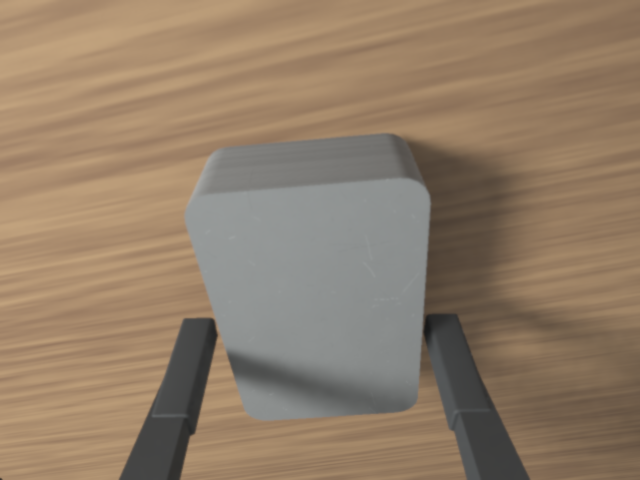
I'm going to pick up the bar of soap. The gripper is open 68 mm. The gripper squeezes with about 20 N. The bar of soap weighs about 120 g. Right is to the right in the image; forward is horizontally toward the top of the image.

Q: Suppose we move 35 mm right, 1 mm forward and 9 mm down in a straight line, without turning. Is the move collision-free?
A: No
